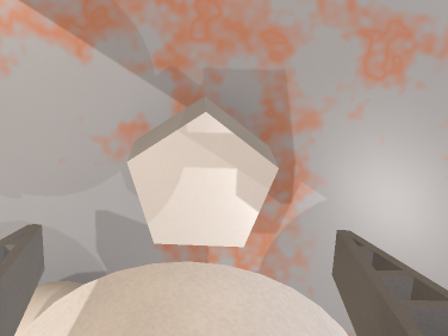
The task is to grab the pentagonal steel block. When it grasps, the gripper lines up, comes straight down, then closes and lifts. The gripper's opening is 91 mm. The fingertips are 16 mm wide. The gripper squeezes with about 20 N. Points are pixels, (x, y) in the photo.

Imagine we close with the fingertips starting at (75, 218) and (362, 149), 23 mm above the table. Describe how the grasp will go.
The fingers miss it, and close on air.
